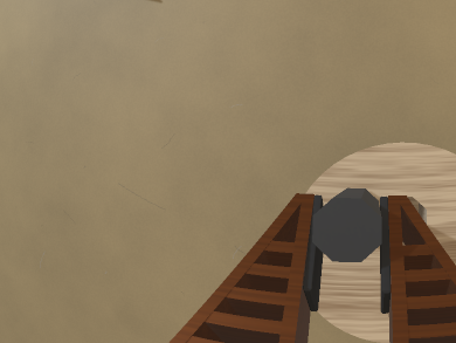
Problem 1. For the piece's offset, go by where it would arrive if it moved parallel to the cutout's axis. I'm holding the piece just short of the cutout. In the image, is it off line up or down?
up
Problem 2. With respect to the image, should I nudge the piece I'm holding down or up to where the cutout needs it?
down
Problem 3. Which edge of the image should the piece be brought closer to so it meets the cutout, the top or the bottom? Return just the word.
bottom
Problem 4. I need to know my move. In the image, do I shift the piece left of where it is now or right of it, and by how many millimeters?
Right of it, 14 mm
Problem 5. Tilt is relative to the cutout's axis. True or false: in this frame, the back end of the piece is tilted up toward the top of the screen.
True
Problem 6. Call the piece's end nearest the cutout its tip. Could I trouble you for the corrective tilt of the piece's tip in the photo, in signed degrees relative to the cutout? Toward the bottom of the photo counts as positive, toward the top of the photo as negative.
-2°
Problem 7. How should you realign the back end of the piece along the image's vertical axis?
Tilt it down
